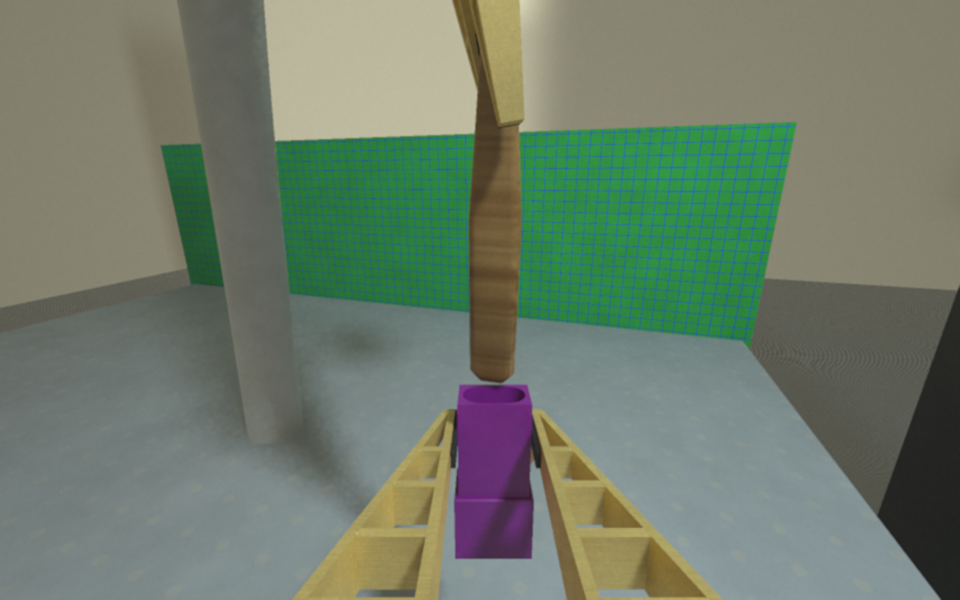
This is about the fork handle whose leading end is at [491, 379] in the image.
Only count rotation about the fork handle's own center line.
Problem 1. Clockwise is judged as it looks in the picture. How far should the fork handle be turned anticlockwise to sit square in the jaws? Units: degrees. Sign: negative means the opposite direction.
17

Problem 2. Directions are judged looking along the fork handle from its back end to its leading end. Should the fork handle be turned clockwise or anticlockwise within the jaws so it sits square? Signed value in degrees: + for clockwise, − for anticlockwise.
-17

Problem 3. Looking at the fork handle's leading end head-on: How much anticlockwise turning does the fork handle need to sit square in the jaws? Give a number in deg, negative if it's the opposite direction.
-17

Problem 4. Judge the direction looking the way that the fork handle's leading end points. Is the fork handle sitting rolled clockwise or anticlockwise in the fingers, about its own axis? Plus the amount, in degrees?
17 degrees clockwise
